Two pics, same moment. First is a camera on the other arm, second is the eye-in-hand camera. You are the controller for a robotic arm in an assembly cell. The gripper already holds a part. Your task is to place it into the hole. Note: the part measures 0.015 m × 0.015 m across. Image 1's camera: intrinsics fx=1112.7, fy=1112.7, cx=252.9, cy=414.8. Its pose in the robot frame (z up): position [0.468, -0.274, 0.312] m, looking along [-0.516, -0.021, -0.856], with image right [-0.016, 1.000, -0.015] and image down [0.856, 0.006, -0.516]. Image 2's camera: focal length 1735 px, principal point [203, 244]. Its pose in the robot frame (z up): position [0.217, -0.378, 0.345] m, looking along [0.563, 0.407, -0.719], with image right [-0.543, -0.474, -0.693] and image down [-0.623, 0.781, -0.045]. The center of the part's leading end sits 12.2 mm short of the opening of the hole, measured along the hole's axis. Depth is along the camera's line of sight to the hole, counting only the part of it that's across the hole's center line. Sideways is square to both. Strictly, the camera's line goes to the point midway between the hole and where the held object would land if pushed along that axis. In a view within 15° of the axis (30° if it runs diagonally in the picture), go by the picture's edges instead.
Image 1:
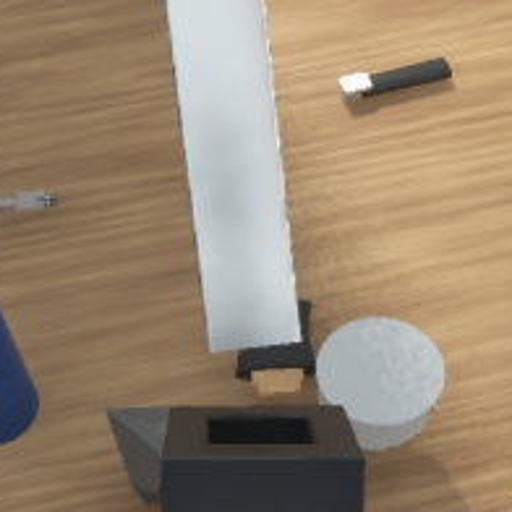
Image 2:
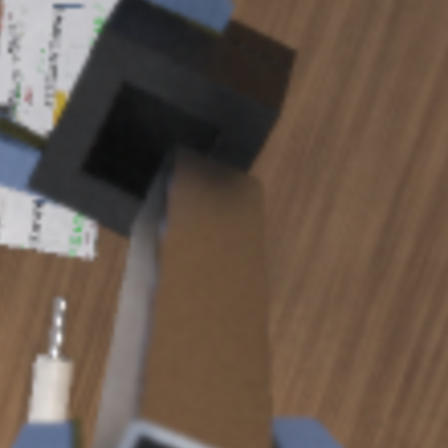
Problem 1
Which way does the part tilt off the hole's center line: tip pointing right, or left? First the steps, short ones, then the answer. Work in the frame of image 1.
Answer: Tip at [252, 340]
50 mm back along its center line: [215, 21]
If it were straight, that would be at [252, 17]
The difference has a component of 37.6 px left
At about 6.53 px/mm, that's 37.6 / 6.53 = 5.8 mm
Its tail end leans asin(5.8 / 50) = 7° that way, so its tip points right
So: right

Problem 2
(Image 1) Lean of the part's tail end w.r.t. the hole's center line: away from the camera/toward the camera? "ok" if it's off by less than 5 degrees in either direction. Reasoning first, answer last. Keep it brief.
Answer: If it were straight, the part would be seen about 79° from end-on
It's seen about 82° from end-on
Its tail end leans 82 - 79 = 3° away from the camera, so its tip points toward the camera
So: ok

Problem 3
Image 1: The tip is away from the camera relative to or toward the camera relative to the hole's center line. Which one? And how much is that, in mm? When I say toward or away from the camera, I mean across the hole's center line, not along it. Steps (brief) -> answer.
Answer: Image 1: tip at [252, 340], hole at [259, 428]
Image 2: tip at [198, 205], hole at [150, 152]
Let g be the gap along the axis, d the offset away from image 1's camera, and s the offset to the right in image 1
s ≈ -1.2 mm
In image 1 it looks 14.4 mm out along the axis: 0.96 g + 0.27 d = 14.4
In image 2 it looks 9.6 mm across the axis (right is positive): 1.0 d - 0.08 s = 9.6
Solving: g = 12.3 mm, d = 9.5 mm
So: away, 9.5 mm

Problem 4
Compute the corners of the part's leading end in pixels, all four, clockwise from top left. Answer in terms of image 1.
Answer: [206, 340], [294, 329], [302, 341], [207, 352]

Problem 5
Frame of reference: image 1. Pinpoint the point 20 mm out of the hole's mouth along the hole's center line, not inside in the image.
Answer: [260, 303]

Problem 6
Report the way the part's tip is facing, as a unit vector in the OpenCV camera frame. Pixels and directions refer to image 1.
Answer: [0.11, 0.97, 0.20]

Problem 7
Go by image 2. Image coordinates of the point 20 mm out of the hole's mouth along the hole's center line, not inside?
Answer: [128, 201]

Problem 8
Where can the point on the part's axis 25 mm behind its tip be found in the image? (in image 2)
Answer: [193, 264]

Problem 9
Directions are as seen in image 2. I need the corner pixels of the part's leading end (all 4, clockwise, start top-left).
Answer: [172, 140], [266, 182], [223, 269], [131, 229]

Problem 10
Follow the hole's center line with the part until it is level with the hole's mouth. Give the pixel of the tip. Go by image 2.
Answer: [208, 175]

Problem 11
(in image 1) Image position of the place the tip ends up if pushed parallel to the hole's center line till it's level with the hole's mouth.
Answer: [252, 413]

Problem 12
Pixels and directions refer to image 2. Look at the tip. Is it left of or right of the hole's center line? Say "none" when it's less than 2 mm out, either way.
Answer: right

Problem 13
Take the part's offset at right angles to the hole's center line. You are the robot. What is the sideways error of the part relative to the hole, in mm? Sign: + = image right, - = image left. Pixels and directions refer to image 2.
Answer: +9.6 mm
